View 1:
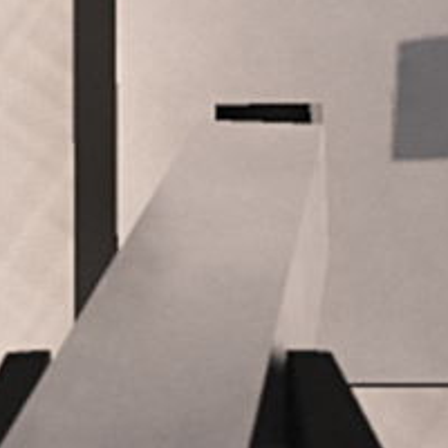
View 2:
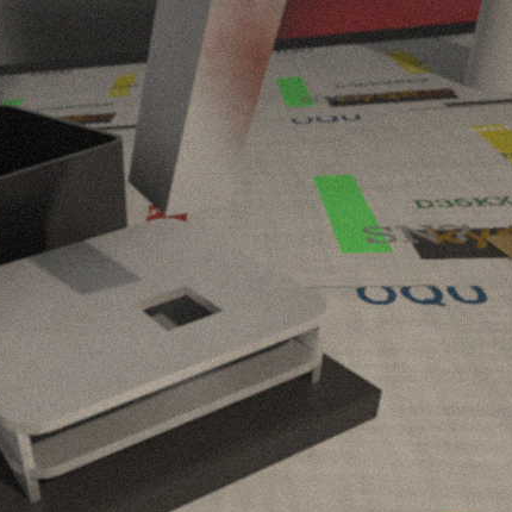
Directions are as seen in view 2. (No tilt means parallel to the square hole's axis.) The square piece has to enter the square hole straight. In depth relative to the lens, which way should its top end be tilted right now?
Away from the lens
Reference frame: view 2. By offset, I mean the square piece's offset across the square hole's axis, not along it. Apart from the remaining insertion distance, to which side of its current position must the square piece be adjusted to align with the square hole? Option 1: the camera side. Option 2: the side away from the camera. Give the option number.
2
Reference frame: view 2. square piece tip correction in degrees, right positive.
12.3
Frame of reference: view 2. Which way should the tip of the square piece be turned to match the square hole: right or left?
Right
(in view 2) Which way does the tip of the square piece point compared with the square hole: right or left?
Left
